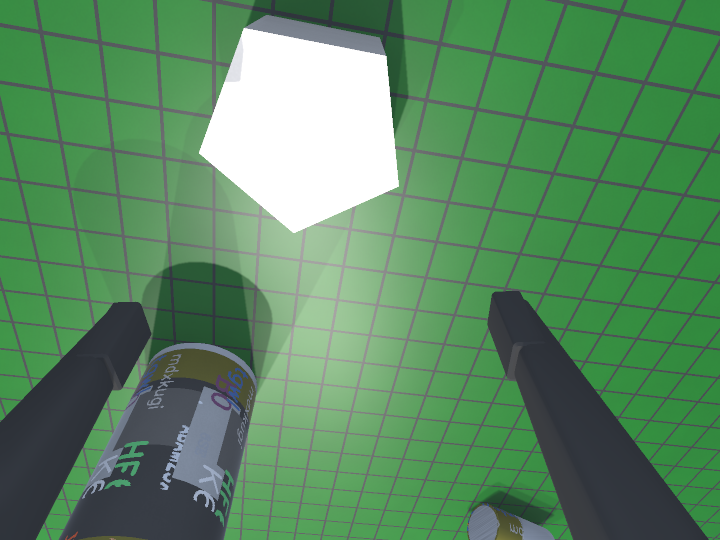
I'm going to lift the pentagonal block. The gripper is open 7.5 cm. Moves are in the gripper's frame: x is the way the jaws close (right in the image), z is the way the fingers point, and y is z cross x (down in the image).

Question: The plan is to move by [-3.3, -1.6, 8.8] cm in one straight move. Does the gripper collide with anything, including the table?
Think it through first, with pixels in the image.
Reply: Path of the gripper's tip: [317, 313] to [236, 128]
Height above the table: 12.0 cm to 3.3 cm
After 8.3 cm, a finger hits the pentagonal block at [369, 126].
Answer: Yes

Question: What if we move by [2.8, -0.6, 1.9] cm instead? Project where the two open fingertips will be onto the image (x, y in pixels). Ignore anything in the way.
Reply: [281, 246] and [586, 237]

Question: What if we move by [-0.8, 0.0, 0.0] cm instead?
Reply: [110, 319] and [452, 309]

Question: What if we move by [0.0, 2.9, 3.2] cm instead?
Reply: [210, 325] and [452, 318]

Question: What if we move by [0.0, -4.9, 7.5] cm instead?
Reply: [195, 28] and [447, 20]

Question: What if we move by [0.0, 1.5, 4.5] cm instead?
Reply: [212, 264] and [448, 257]

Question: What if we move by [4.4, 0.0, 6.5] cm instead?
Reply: [348, 191] and [572, 184]

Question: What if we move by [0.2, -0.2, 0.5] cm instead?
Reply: [162, 298] and [494, 288]

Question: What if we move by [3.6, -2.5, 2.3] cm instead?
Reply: [310, 166] and [635, 157]
